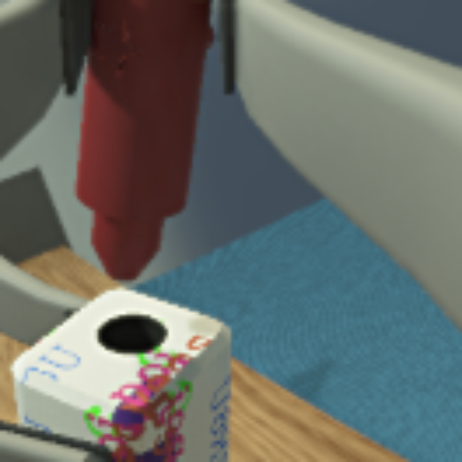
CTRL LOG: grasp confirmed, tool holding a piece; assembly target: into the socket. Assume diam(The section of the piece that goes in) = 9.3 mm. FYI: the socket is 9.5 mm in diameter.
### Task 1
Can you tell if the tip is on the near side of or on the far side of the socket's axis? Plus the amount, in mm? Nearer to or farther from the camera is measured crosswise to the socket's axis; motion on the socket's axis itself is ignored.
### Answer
Far side, 2.3 mm
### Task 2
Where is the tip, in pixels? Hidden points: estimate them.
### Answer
(122, 273)
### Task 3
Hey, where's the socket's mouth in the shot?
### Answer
(131, 333)
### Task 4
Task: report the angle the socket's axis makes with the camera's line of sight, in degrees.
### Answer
53°
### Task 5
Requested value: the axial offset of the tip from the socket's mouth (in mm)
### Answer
8.7 mm
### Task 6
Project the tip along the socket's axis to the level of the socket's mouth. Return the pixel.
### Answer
(124, 324)
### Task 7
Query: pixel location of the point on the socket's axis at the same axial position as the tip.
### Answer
(129, 282)
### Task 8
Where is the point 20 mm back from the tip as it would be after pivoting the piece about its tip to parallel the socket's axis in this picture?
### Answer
(116, 141)
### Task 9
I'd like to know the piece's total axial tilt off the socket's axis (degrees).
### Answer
8°
